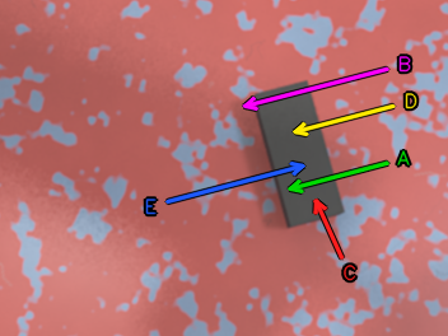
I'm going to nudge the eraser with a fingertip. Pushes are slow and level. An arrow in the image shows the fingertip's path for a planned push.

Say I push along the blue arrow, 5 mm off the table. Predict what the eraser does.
It slides, and turns counterclockwise by about 30° (seen from above).
